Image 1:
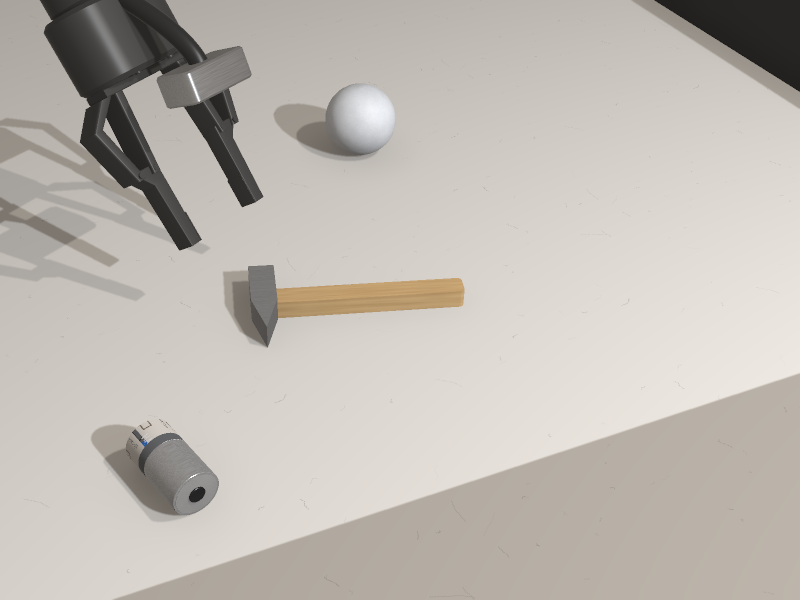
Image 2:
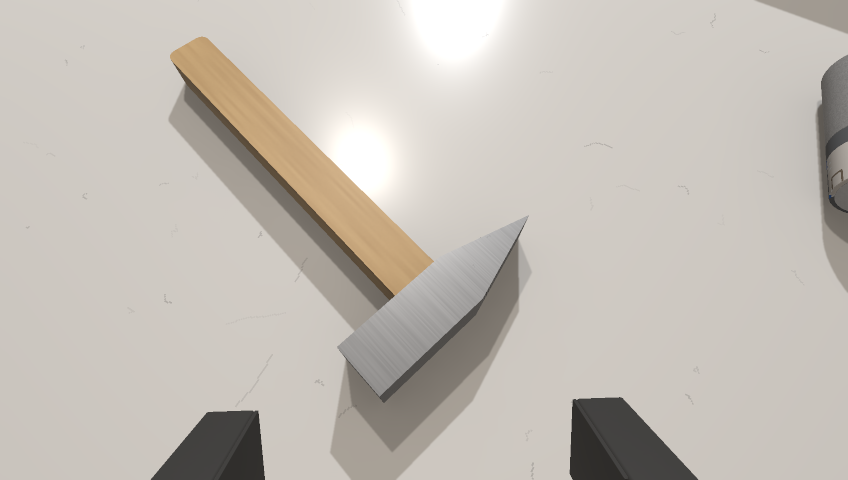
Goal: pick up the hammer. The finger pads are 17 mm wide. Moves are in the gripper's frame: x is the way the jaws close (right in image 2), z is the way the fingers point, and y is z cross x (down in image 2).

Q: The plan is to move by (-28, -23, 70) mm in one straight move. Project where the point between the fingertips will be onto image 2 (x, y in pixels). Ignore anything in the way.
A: (330, 261)

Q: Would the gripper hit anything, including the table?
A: Yes

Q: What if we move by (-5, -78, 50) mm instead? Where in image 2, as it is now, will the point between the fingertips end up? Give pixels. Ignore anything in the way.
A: (389, 82)

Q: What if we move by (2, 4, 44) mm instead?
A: (422, 365)

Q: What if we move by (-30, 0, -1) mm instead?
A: (271, 451)

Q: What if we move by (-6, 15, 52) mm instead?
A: (396, 388)

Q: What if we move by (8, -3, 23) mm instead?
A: (446, 375)
